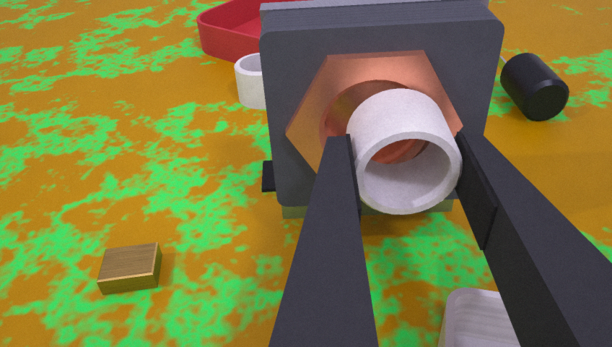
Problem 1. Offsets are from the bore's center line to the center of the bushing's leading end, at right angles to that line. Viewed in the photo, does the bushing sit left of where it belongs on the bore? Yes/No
No
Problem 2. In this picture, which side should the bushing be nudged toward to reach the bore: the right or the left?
It should be nudged toward the left.
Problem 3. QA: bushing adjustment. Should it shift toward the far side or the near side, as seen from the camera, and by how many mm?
Near side, 2.3 mm
